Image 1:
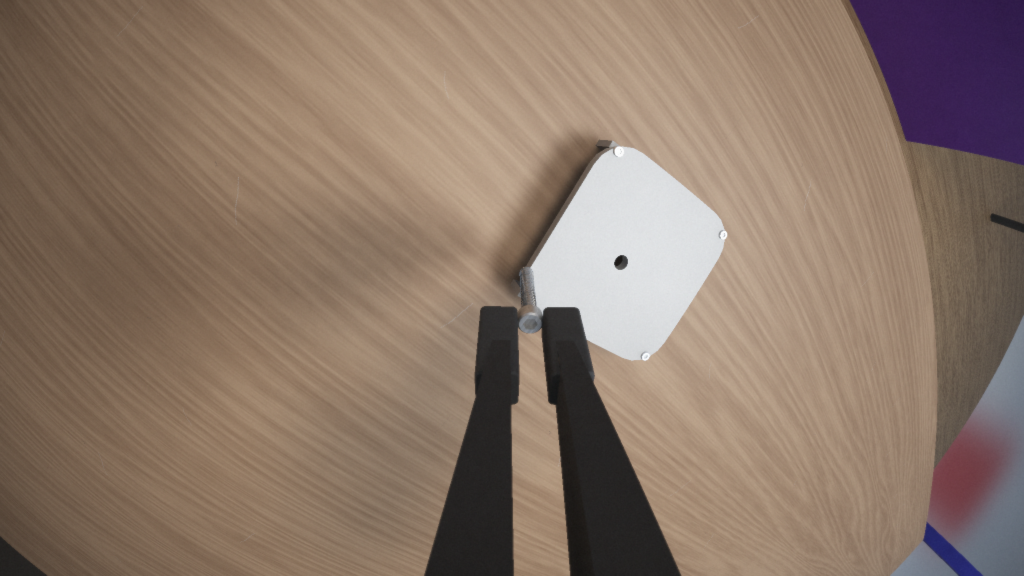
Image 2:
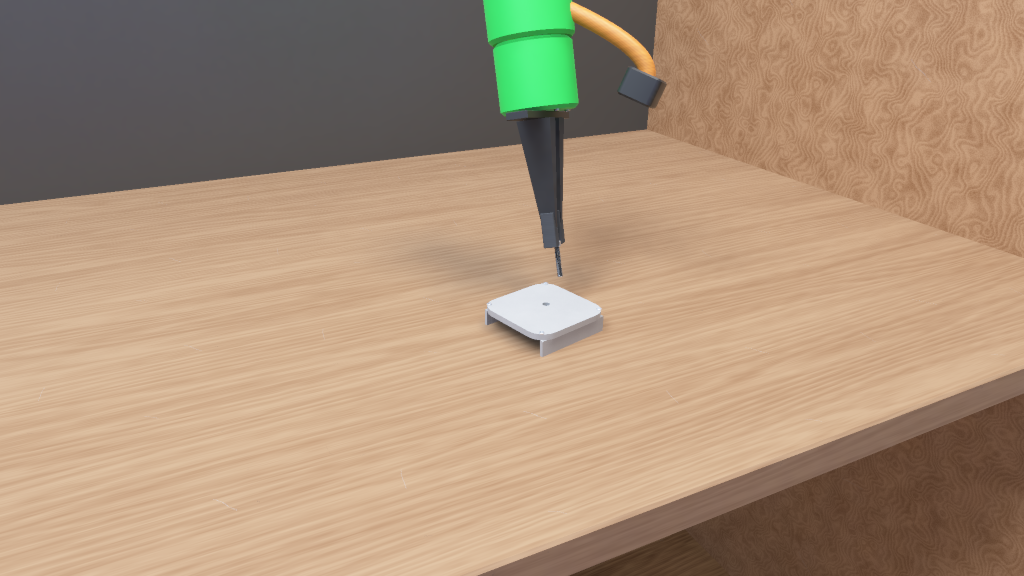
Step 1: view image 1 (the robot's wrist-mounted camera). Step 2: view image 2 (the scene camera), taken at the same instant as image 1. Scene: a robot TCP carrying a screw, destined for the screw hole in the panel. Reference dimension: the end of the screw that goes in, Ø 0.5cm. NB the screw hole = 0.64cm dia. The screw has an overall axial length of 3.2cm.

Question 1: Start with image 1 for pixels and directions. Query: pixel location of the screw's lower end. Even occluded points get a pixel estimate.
(526, 272)
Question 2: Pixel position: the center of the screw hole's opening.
(621, 262)
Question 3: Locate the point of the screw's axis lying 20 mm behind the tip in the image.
(528, 302)
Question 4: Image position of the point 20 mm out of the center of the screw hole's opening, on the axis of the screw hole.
(644, 278)
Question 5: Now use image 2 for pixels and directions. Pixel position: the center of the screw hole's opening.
(546, 304)
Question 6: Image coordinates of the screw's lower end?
(560, 276)
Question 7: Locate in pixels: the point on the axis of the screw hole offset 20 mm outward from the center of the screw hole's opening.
(546, 282)
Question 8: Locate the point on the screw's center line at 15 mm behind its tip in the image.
(558, 259)
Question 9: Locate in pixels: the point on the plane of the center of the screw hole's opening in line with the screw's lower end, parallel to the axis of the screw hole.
(559, 284)
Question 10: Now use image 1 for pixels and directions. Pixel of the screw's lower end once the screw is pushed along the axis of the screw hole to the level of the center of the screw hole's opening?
(521, 265)
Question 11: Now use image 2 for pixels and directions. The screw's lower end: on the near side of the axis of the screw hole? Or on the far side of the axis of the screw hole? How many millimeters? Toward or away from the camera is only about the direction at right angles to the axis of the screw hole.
39.7 mm to the far side
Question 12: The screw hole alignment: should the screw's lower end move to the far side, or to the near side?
near side
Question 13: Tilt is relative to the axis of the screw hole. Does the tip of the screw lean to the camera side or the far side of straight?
It leans to the camera side, by 13.8°.
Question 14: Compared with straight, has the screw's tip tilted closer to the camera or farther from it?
Closer to the camera.
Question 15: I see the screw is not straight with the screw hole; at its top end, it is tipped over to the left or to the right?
It is tipped to the left.
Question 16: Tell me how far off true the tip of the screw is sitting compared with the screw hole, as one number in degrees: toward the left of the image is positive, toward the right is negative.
-8.1°
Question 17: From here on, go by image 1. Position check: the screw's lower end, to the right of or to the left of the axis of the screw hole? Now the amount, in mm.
41.2 mm left
